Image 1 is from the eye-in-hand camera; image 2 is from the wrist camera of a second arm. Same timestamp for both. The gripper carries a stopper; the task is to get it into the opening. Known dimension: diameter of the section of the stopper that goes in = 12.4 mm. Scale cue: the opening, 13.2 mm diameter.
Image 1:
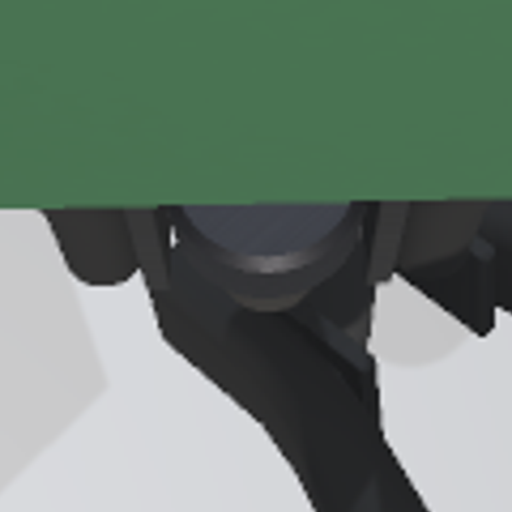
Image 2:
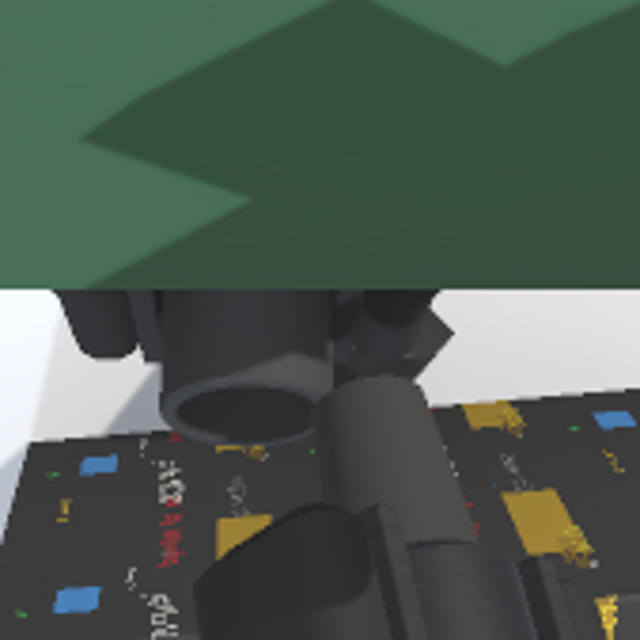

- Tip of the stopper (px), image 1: [267, 262]
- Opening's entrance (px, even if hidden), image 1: [311, 178]
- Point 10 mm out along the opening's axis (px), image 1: [314, 125]
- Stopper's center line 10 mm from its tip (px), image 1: [267, 231]
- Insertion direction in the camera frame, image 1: [-0.01, 0.53, 0.85]
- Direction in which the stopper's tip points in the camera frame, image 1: [-0.01, 0.35, 0.94]
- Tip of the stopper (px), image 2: [368, 408]
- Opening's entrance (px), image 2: [247, 415]
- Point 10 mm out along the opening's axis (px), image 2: [248, 521]
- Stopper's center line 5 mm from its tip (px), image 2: [379, 457]
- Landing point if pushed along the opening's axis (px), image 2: [367, 395]
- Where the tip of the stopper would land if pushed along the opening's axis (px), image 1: [267, 268]
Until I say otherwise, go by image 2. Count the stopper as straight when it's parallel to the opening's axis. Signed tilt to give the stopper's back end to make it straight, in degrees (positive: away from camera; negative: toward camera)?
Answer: +8°
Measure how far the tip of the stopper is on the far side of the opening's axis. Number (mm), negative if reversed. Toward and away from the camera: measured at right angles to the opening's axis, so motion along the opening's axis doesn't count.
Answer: -3.8
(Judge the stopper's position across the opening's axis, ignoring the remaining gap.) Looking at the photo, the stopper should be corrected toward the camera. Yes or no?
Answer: No
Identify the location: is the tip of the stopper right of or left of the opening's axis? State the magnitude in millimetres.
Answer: 10.8 mm right
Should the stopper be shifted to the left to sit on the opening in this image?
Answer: Yes
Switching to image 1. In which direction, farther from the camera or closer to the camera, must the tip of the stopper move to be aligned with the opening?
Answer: Farther
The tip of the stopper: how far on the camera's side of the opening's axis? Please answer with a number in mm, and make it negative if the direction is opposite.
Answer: +10.7
